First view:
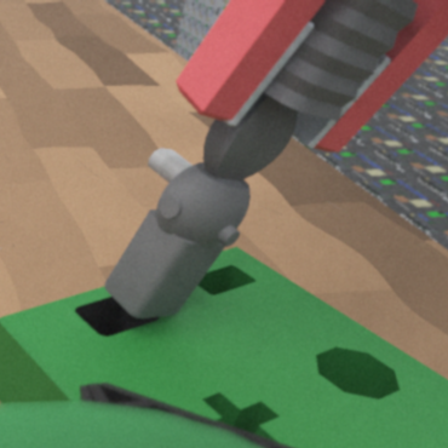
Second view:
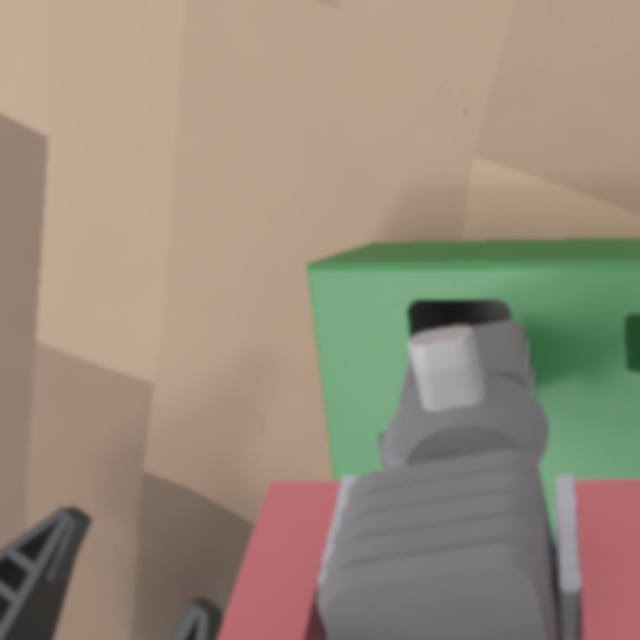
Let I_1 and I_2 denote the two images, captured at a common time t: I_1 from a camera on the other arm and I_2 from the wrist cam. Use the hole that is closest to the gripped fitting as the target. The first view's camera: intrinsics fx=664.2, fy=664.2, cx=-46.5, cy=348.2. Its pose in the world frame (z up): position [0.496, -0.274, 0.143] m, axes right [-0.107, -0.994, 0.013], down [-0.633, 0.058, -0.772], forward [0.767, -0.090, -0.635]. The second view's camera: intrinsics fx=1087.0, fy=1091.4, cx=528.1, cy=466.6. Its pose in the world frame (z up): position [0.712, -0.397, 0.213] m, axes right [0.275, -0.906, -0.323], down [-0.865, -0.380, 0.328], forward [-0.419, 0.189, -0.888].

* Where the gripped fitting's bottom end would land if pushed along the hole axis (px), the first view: (136, 315)
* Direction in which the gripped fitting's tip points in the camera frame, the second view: [0.00, -0.45, 0.89]
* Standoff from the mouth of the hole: 5 mm
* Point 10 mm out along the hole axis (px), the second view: (439, 353)
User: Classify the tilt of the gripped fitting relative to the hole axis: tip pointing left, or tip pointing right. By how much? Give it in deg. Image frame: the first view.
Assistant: Left, 19 degrees
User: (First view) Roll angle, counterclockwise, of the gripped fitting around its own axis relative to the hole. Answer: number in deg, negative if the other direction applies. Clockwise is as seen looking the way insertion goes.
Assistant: 5
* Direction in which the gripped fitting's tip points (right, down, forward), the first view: [-0.36, 0.73, 0.58]
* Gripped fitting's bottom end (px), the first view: (140, 300)
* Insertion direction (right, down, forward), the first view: [-0.01, 0.77, 0.64]
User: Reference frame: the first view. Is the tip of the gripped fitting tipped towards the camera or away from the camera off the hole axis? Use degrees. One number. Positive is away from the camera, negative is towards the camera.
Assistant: -8
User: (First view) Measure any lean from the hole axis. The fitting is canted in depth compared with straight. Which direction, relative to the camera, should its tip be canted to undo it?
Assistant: Away from the camera
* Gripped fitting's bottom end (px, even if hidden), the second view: (474, 365)
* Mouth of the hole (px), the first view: (116, 313)
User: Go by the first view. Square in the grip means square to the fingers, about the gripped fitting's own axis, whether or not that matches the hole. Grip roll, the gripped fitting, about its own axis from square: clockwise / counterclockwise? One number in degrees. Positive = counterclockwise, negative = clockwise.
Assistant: 10
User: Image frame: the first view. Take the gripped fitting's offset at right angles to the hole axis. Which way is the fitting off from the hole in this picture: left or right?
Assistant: right
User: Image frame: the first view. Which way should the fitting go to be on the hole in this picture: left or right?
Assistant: left
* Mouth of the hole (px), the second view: (460, 340)
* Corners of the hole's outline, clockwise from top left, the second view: (405, 299), (510, 299), (516, 382), (413, 379)
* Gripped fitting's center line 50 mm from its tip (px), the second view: (459, 498)
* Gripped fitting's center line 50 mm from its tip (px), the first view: (249, 137)
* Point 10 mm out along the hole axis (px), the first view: (122, 284)
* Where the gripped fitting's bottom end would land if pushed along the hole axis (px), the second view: (485, 358)
